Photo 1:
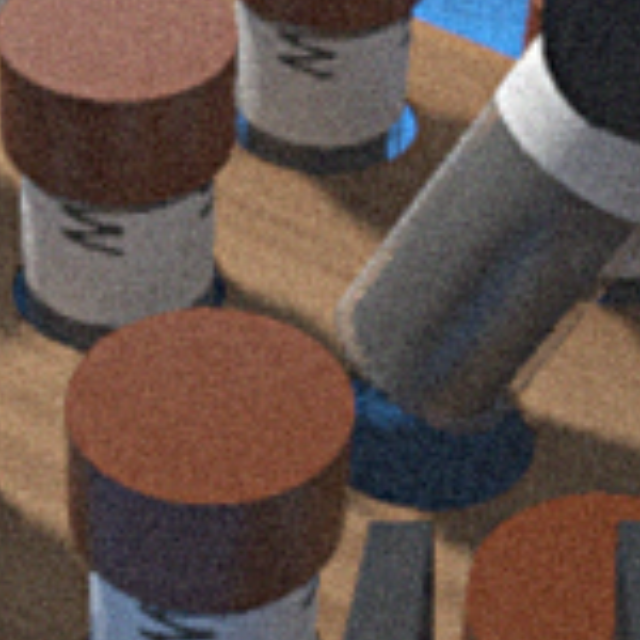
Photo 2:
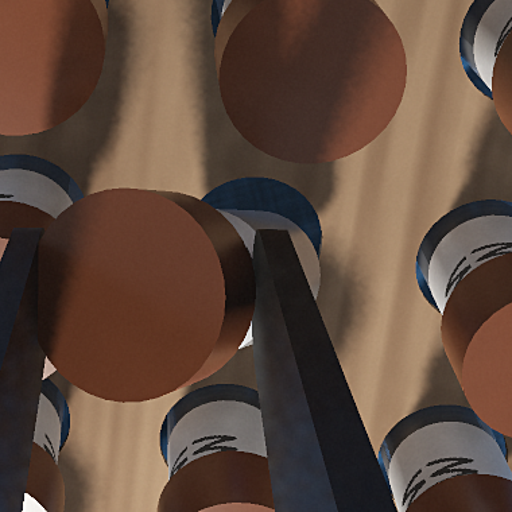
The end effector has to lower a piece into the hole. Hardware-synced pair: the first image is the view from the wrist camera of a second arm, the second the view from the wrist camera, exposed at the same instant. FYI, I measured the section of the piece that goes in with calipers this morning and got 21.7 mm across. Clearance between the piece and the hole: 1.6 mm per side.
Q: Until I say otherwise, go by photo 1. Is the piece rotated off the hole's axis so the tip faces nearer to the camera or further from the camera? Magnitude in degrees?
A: nearer, 11 deg
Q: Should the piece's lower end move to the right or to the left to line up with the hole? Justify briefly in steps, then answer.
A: Tip at (413, 367), hole at (425, 431)
Gap along the axis ≈ 9.0 mm
Pushed straight in, it lands at (408, 428)
Its miss has a component of 17.9 px to the left
Scale that way ≈ 9.01 px/mm
Offset = 17.9 / 9.01 = 2.0 mm
So: right
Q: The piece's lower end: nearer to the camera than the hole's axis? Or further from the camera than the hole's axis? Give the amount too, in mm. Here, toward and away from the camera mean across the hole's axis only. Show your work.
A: Photo 1: tip at (413, 367), hole at (425, 431)
Photo 2: tip at (259, 273), hole at (252, 241)
Let g be the gap along the axis, d the offset away from photo 1's camera, and s the offset to the right in photo 1
s ≈ -2.0 mm
In photo 1 it looks 6.8 mm out along the axis: 0.73 g + 0.69 d = 6.8
In photo 2 it looks 0.1 mm across the axis (right is positive): -0.98 d - 0.19 s = 0.1
Solving: g = 9.0 mm, d = 0.3 mm
So: further, 0.3 mm
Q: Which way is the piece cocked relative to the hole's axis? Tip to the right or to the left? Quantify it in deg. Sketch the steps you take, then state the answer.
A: Tip at (413, 367)
30 mm back along its center line: (573, 164)
If it were straight, that would be at (434, 147)
The difference has a component of 141.7 px to the right
At about 9.76 px/mm, that's 141.7 / 9.76 = 14.5 mm
Its tail end leans asin(14.5 / 30) = 29° that way, so its tip points to the left
So: left, 29 deg
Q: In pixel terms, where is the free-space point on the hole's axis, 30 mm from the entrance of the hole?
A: (446, 220)
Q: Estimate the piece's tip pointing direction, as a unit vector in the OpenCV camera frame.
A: [-0.56, 0.72, 0.41]
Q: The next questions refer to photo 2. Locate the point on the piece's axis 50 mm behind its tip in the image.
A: (163, 288)
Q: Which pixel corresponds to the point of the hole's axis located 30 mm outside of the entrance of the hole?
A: (268, 322)
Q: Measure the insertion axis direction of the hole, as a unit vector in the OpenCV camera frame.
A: [0.02, -0.33, 0.94]
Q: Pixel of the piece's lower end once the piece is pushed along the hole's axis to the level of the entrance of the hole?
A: (255, 250)
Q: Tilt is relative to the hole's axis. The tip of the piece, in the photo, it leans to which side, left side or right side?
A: right
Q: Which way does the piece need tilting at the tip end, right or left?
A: Left
